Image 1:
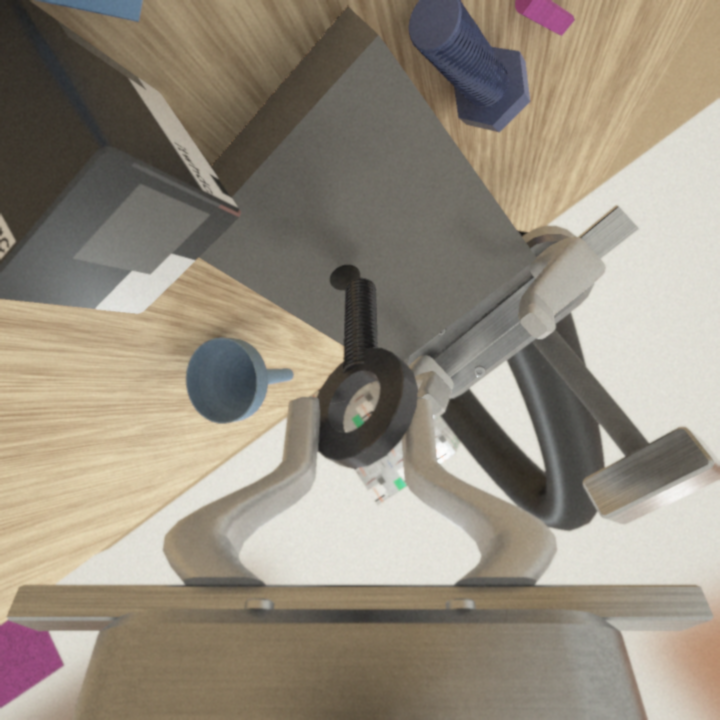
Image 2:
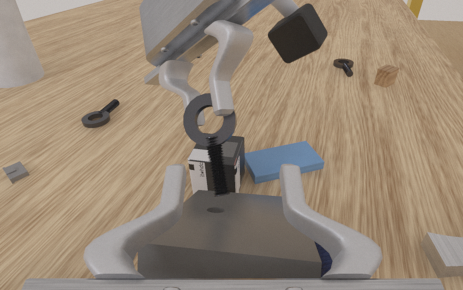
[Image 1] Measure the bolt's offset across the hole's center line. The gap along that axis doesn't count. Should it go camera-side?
No.

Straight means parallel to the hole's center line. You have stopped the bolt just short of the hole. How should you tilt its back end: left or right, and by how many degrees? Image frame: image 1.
Right, 15°

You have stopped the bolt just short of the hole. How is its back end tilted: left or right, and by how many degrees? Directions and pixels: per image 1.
Left, 15°

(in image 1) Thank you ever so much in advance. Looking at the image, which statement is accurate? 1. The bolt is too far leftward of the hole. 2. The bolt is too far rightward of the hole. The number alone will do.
2

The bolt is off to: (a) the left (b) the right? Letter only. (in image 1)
b
